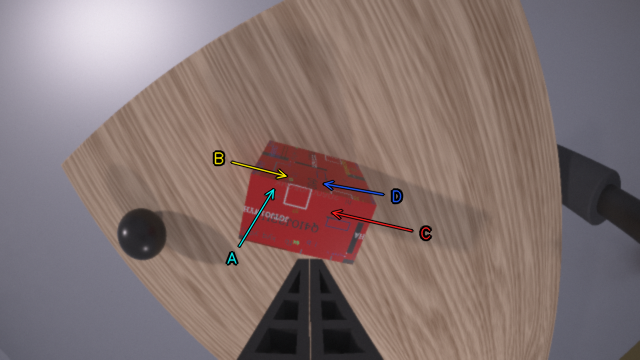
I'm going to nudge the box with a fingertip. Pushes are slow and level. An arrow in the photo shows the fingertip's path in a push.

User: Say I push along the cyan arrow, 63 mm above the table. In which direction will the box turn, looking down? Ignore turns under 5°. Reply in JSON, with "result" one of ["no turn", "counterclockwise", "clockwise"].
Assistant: {"result": "clockwise"}

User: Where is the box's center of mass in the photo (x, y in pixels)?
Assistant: [306, 195]
